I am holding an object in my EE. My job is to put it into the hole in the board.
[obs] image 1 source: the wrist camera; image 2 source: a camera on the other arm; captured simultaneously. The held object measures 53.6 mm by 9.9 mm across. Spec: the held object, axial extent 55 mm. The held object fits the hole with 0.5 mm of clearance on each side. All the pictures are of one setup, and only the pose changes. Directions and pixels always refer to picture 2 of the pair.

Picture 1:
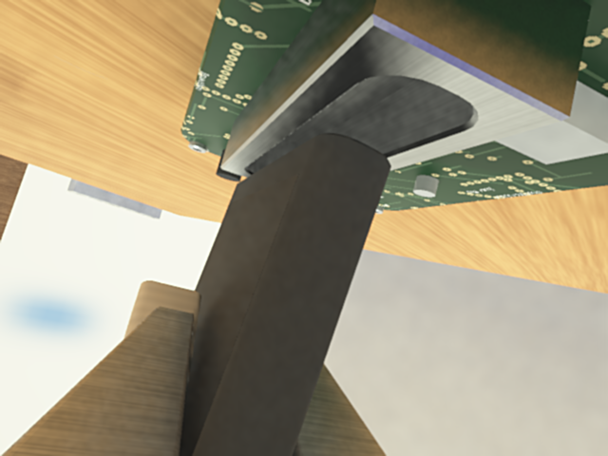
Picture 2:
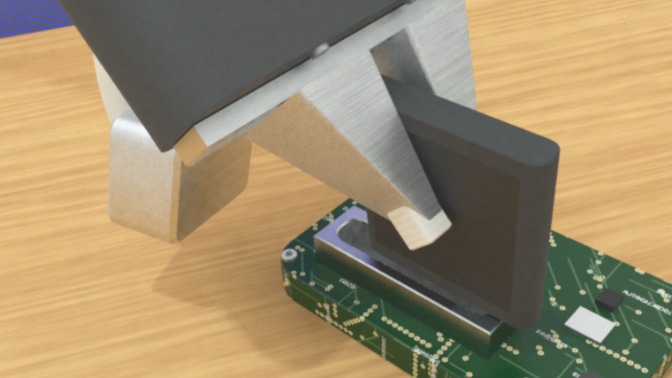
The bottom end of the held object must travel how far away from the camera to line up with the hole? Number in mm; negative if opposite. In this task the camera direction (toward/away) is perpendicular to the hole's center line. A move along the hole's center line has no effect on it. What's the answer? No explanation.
6.6

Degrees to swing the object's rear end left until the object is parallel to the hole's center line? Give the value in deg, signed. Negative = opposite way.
-3

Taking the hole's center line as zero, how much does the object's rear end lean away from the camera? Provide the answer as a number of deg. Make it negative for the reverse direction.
-5

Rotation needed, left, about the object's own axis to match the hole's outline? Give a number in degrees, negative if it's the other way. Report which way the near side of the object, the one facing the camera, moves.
0

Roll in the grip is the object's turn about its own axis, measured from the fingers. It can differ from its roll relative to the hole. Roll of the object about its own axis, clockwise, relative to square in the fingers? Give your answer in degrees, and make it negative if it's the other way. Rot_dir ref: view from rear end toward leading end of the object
0
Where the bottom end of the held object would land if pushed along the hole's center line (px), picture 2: (450, 280)

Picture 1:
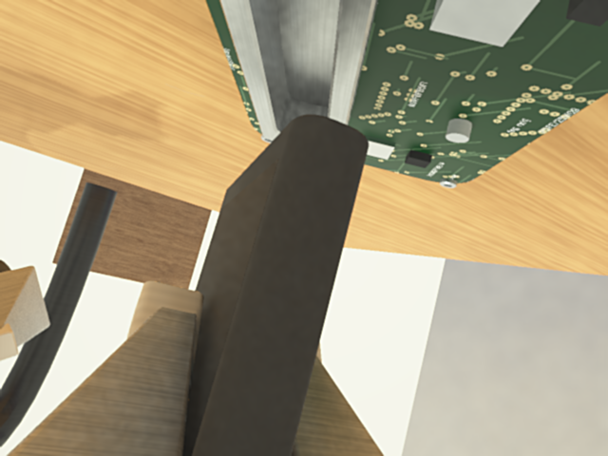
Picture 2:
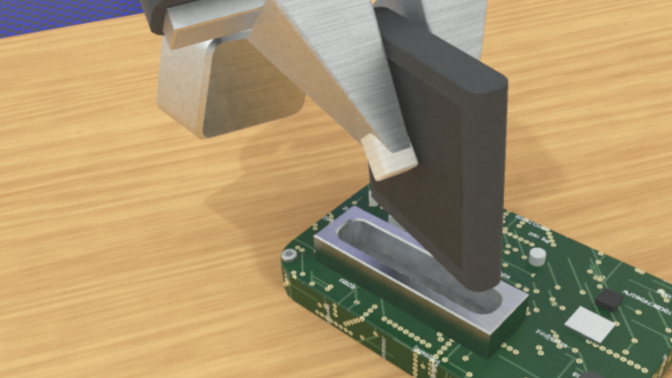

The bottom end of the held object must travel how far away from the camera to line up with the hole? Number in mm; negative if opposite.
2.9

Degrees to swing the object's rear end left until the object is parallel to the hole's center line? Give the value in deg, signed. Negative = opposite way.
-3

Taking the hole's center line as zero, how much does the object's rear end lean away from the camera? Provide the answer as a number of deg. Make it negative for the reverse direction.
2

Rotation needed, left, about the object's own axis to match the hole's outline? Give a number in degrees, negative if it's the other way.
-20

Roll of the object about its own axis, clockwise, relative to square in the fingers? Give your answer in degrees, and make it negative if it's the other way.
-1
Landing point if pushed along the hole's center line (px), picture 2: (429, 270)

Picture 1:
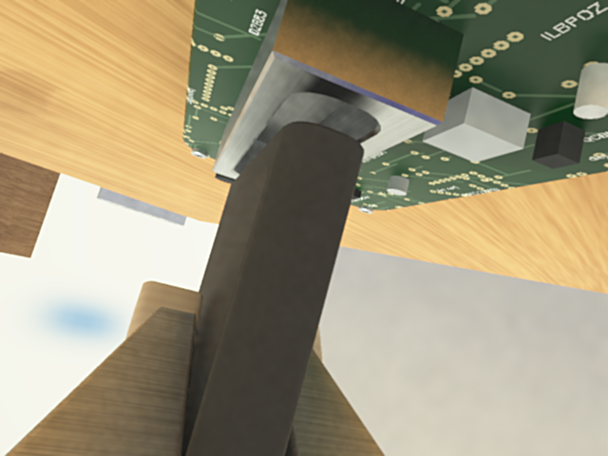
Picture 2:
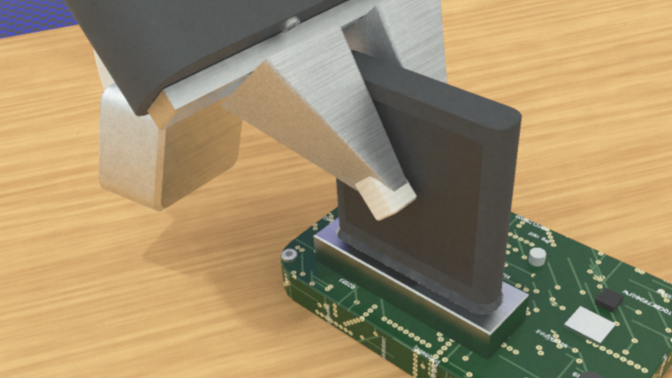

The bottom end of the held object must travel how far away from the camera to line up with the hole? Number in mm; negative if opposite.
0.2

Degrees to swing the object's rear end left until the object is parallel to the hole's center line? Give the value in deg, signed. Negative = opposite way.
0

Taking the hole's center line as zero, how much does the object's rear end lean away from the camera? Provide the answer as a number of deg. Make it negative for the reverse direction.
0

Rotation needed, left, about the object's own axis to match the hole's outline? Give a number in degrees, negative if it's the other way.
0

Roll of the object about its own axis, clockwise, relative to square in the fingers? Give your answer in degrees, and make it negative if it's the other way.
-3
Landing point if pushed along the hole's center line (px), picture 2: (415, 263)
